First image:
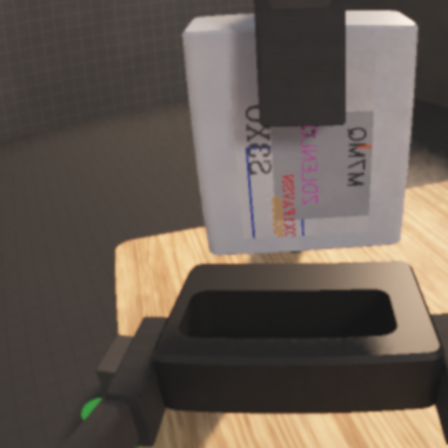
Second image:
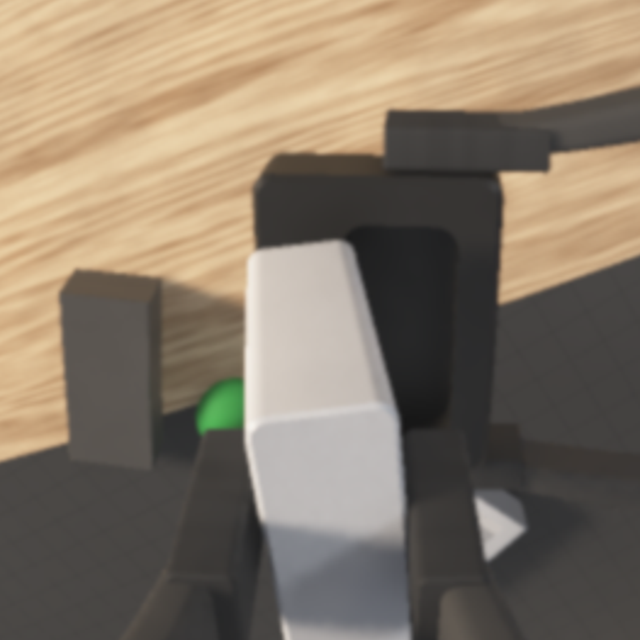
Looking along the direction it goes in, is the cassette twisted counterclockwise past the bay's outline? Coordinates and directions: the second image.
Yes.

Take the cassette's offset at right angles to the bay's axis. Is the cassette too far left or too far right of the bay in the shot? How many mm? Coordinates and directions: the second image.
Left, 15.3 mm

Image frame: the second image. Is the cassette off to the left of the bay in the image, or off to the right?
It's off to the left.

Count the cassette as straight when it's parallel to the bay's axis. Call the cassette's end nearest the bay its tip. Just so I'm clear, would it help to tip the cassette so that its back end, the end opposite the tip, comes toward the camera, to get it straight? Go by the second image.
No

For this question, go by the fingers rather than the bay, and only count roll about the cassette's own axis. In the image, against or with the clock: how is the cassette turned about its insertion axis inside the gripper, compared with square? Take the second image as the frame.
against the clock

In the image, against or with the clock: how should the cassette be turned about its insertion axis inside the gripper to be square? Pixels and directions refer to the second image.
with the clock

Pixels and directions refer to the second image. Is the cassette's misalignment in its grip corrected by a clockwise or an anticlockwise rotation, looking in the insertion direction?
Clockwise

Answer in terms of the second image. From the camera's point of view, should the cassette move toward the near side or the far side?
Toward the far side.

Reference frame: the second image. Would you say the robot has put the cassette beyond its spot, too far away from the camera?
No

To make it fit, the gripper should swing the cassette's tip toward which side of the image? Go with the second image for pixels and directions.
Right

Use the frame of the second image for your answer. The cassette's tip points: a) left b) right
a
